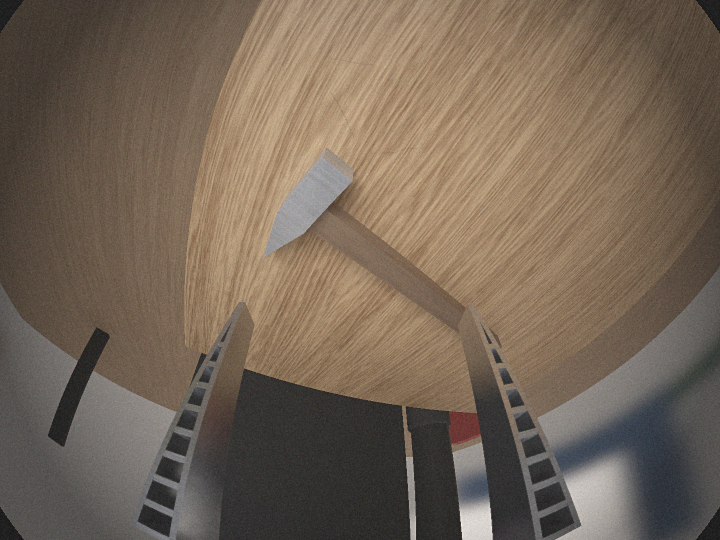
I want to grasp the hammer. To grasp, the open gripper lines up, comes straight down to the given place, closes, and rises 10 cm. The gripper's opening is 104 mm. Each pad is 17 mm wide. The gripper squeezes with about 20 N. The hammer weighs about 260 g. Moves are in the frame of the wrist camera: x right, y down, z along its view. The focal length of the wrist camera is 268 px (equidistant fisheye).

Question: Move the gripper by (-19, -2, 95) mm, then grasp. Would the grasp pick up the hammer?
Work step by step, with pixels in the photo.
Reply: Open fingertips: (273, 292) and (398, 294)
Their height above the table: 8 mm
Way in: a finger hits the hammer at (404, 294).
Answer: No

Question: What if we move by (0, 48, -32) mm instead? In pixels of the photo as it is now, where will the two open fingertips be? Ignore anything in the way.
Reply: (234, 433) and (477, 434)

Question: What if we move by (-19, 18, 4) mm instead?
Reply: (224, 343) and (423, 349)

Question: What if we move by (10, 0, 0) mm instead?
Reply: (269, 315) and (481, 315)

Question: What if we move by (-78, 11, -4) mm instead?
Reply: (137, 324) and (299, 341)

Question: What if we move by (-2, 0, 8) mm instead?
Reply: (253, 311) and (454, 313)

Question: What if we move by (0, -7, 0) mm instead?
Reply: (249, 299) and (463, 301)

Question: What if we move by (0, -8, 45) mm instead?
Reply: (276, 291) and (437, 292)
